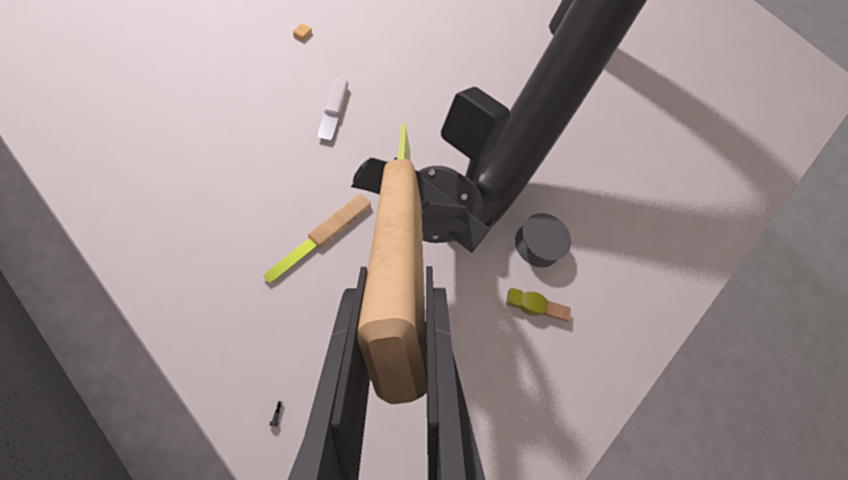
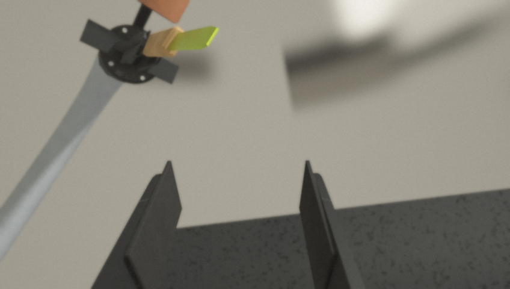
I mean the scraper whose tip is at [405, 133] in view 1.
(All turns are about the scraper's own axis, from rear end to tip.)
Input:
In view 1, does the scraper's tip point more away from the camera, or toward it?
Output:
away
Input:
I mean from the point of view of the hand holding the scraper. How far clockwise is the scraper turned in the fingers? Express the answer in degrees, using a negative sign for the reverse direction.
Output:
-9.1
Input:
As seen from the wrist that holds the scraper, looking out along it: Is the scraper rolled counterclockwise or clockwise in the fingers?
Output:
counterclockwise
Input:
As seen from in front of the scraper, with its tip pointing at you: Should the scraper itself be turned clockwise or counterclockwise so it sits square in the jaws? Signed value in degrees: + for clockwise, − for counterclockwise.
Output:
-9.1
